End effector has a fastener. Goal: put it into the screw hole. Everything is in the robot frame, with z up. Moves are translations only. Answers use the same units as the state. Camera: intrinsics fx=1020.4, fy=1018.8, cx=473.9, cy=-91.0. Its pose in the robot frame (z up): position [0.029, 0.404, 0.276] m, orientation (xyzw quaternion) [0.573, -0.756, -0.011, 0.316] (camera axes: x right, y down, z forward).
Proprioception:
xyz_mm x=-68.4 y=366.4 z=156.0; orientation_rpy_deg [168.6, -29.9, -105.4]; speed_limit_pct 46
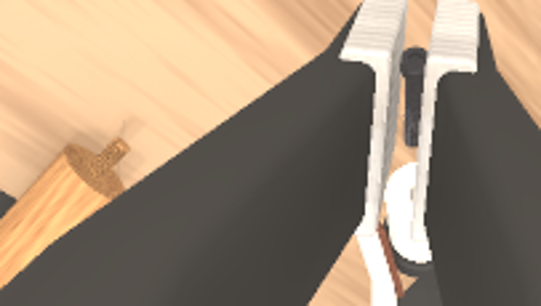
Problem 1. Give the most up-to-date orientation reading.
[168.6, -29.9, -105.4]
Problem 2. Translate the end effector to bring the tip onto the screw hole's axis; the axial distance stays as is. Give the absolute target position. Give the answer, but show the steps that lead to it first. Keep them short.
Now at x=-68.4 y=366.4 z=156.0
Move by x=1.0 y=-1.9 z=-2.1
x: -68.4 + 1.0 = -67.4
y: 366.4 - 1.9 = 364.5
z: 156.0 - 2.1 = 153.9
Answer: x=-67.4 y=364.5 z=153.9
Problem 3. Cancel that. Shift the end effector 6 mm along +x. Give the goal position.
x=-62.4 y=366.4 z=156.0
